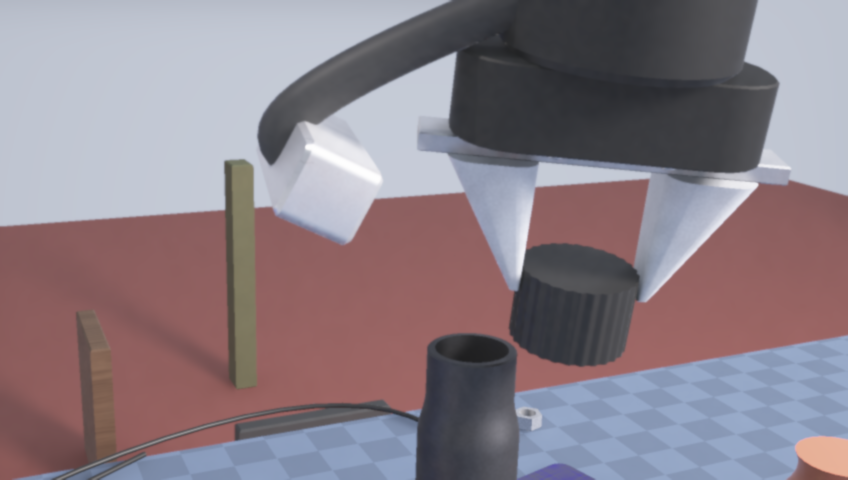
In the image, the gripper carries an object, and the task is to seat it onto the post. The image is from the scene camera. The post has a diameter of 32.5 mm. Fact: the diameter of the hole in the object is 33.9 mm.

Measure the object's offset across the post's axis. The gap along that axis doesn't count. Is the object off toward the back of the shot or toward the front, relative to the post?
Toward the front
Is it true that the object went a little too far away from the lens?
No
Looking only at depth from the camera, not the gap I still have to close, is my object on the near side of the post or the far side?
It's on the near side.
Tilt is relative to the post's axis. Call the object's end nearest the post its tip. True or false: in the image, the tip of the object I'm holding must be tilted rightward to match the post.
True
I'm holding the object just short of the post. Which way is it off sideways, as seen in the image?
Right.
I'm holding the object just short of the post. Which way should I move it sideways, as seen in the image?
Left.
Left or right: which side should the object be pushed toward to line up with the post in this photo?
left
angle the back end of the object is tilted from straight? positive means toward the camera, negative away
+7°
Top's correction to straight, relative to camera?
7° away from the camera.
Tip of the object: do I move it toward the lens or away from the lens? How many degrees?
Toward the lens, 7°
